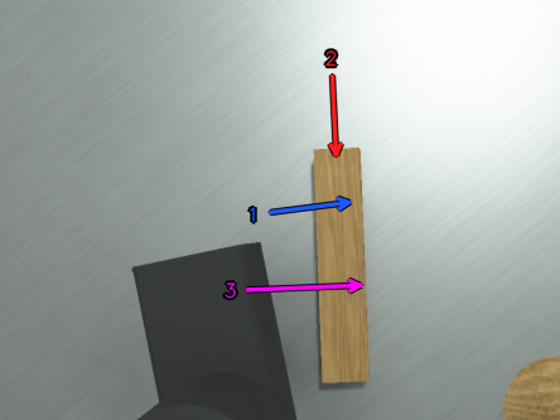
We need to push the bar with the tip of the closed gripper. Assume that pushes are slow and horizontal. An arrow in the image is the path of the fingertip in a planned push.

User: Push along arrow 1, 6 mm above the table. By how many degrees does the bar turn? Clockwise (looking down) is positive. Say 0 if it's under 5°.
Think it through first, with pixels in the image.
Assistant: The push goes from (270, 212) to (349, 202).
In the image, it goes mostly right.
The center of mass is at (342, 263).
The push's line passes above the center of mass.
Pushing right, above the center of mass, turns it clockwise.
Answer: 20
